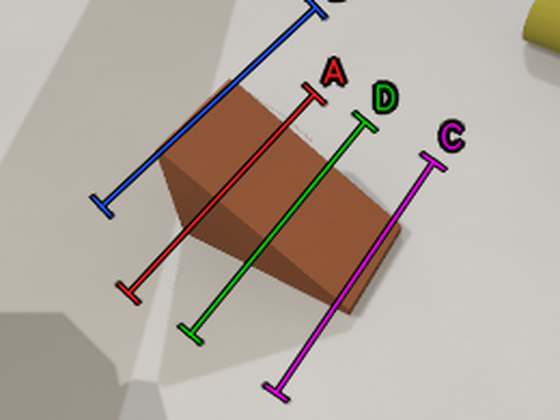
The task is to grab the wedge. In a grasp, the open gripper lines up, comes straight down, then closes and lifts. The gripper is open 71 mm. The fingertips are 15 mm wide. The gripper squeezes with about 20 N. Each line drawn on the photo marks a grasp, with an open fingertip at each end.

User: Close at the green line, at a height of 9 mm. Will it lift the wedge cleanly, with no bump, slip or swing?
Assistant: Yes.
